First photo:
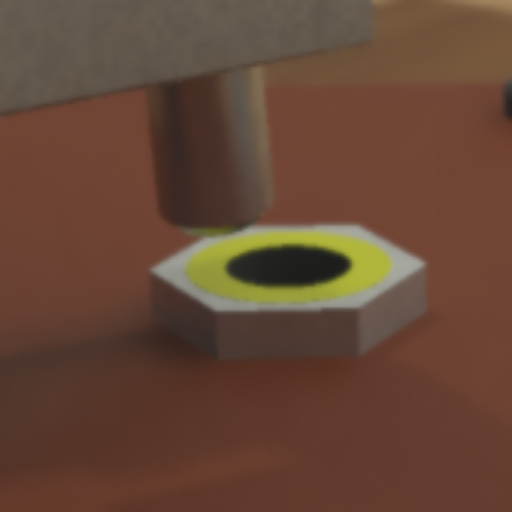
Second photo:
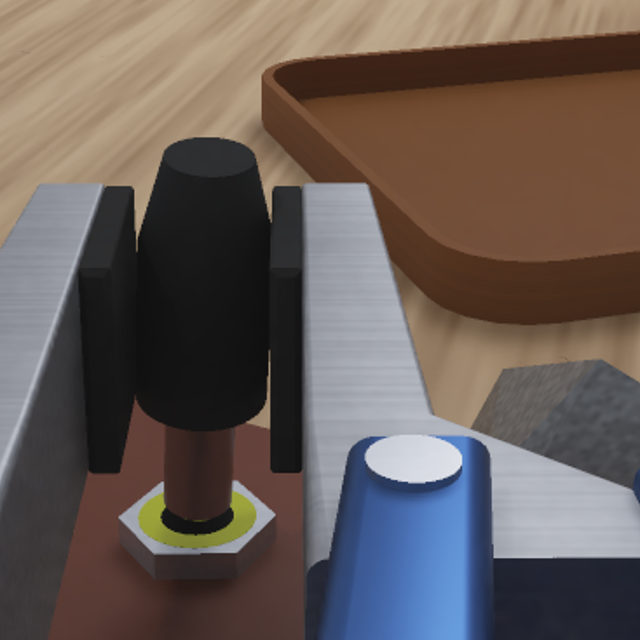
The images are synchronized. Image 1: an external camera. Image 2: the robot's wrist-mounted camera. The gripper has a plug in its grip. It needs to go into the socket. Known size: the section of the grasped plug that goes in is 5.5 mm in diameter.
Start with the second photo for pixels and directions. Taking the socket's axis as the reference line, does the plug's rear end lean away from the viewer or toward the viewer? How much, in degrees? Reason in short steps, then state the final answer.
Tip at [197, 506]
30 mm back along its center line: [208, 172]
If it were straight, that would be at [187, 153]
The difference has a component of 16.4 px toward the viewer
At about 4.45 px/mm, that's 16.4 / 4.45 = 3.7 mm
Its rear end leans asin(3.7 / 30) = 7° that way, so its tip points away from the viewer
Final answer: toward, 7 deg
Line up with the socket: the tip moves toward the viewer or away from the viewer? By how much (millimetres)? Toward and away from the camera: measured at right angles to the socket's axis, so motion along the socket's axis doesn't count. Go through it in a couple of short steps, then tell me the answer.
The second photo: tip at [197, 506], socket at [197, 516]
The first photo: tip at [218, 219], socket at [288, 266]
Let g be the gap along the axis, d the offset away from the second photo's camera, and s the offset to the right in the second photo
s ≈ 0.0 mm
In the second photo it looks 0.8 mm out along the axis: 0.85 g + 0.52 d = 0.8
In the first photo it looks -3.3 mm across the axis (right is positive): 0.85 d + 0.53 s = -3.3
Solving: g = 3.3 mm, d = -3.9 mm
Final answer: away, 3.9 mm
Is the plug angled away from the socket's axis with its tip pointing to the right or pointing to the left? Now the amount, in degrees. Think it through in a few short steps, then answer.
Tip at [197, 506]
30 mm back along its center line: [208, 172]
If it were straight, that would be at [187, 153]
The difference has a component of 20.4 px to the right
At about 13.84 px/mm, that's 20.4 / 13.84 = 1.5 mm
Its rear end leans asin(1.5 / 30) = 3° that way, so its tip points to the left
Final answer: left, 3 deg
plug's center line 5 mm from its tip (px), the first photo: [207, 122]
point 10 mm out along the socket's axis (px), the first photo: [285, 67]
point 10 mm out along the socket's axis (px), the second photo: [194, 409]
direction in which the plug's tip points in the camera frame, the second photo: [-0.06, 0.87, 0.48]
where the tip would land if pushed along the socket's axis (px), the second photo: [198, 541]
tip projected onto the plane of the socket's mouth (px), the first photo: [219, 283]
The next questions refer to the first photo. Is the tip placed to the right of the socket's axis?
no
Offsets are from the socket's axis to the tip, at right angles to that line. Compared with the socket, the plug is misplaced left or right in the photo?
Left
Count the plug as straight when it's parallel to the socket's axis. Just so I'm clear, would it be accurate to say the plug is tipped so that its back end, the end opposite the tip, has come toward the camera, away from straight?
Yes
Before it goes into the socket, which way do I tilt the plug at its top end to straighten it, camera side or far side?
Far side
